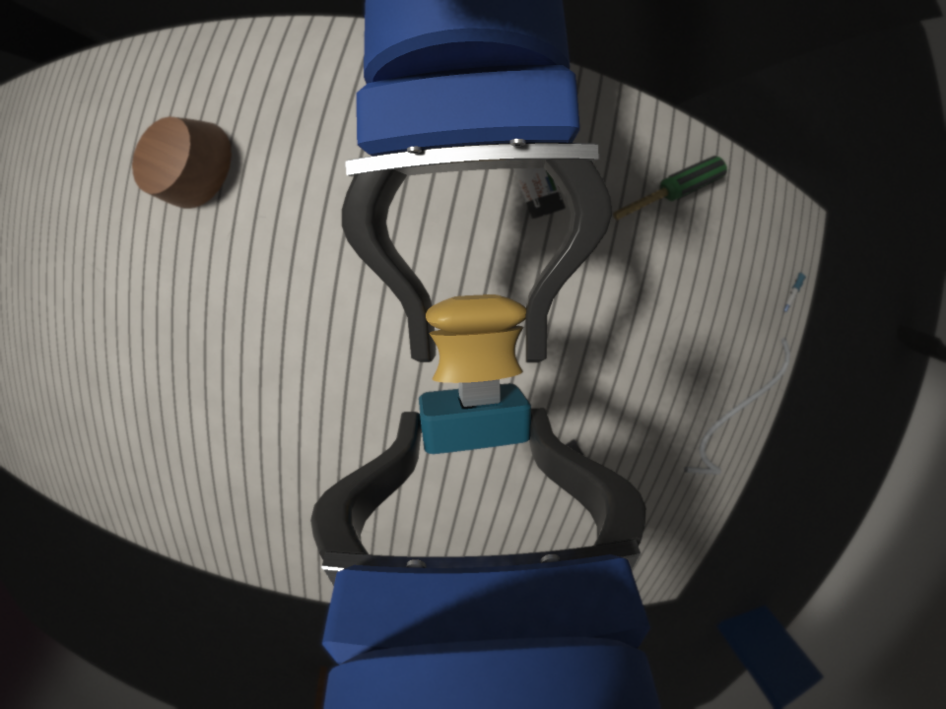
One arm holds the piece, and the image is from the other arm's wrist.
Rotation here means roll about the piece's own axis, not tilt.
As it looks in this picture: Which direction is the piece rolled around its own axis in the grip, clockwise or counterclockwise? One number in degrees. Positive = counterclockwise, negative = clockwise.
18
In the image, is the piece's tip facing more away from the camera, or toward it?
Away
